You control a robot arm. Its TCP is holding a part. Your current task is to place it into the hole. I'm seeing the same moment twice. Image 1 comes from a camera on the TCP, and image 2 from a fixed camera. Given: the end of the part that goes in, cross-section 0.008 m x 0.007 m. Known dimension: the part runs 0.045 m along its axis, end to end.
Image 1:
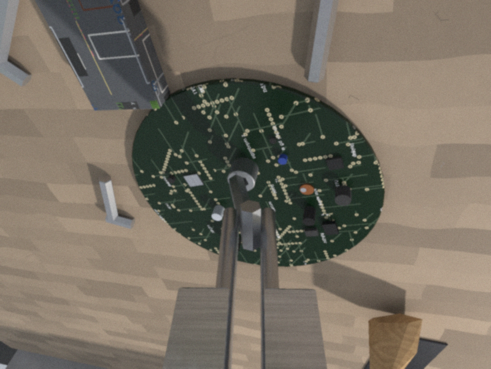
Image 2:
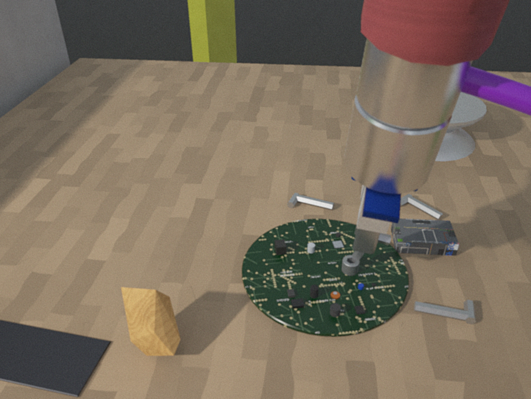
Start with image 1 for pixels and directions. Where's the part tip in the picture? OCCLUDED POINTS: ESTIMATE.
[235, 180]
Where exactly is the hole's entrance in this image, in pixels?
[240, 182]
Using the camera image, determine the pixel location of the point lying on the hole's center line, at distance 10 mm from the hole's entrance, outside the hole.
[236, 196]
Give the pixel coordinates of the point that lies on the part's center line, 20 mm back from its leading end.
[242, 204]
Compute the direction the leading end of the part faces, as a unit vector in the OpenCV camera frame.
[-0.17, -0.53, 0.83]
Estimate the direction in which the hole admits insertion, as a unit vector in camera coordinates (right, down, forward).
[0.22, -0.70, 0.68]
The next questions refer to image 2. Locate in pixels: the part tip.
[356, 256]
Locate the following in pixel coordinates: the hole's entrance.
[351, 260]
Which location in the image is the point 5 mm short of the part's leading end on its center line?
[357, 254]
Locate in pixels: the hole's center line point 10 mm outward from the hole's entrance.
[352, 251]
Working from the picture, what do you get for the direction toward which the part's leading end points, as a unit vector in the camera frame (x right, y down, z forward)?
[-0.11, 0.51, 0.85]
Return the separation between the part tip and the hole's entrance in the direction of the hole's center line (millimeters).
3 mm
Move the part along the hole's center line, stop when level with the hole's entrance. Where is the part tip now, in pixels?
[355, 260]
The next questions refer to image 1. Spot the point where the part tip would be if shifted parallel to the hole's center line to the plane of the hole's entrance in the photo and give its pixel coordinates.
[237, 176]
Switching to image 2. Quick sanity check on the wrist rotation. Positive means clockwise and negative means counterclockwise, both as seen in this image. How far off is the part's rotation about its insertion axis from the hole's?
21°
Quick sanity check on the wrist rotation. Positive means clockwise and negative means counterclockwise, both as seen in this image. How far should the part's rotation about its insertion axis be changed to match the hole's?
-21°
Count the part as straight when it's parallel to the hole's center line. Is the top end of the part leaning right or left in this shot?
Right.
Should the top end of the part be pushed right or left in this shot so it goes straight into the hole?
Left.
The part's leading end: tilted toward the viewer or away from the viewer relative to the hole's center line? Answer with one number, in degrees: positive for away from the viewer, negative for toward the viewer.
22
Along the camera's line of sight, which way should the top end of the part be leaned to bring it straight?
Away from the camera
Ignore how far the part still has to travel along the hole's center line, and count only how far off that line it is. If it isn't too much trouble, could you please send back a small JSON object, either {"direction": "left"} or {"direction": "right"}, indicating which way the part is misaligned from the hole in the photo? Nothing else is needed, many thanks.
{"direction": "right"}
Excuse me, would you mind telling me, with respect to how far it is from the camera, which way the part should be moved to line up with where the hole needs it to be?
Nearer the camera
